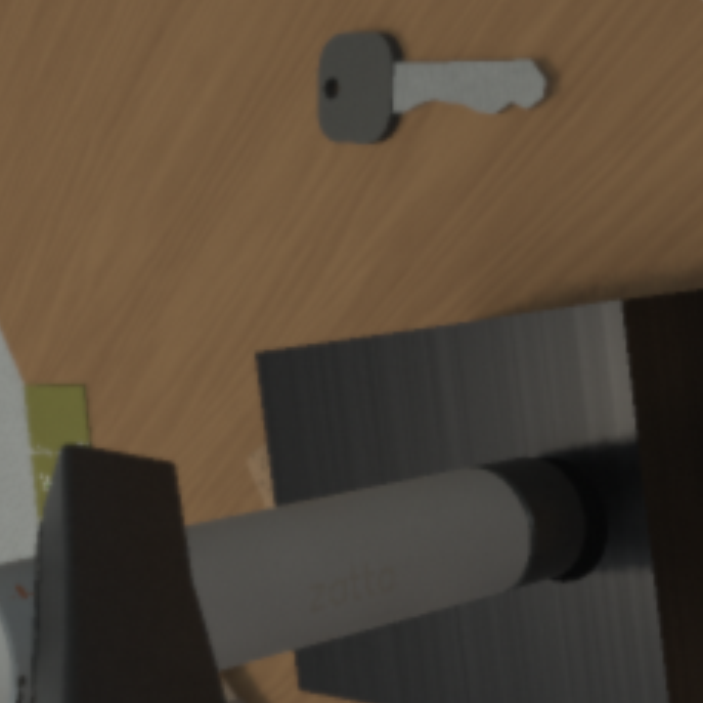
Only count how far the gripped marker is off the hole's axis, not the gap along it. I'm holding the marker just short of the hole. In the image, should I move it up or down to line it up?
down
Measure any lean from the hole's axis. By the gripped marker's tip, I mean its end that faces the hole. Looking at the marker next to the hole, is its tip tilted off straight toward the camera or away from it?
Its tip is tilted off away from the camera.
